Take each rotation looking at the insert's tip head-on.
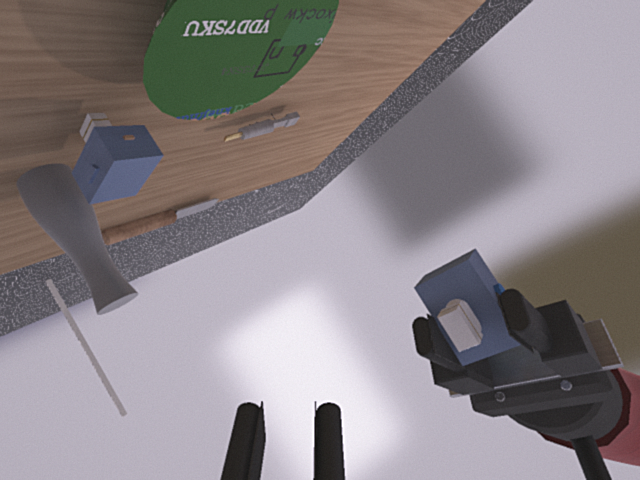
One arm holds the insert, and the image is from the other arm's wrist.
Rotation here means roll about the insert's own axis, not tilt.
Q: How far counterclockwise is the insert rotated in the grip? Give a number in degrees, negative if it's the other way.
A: 7.2
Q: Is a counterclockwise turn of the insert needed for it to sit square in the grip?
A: no
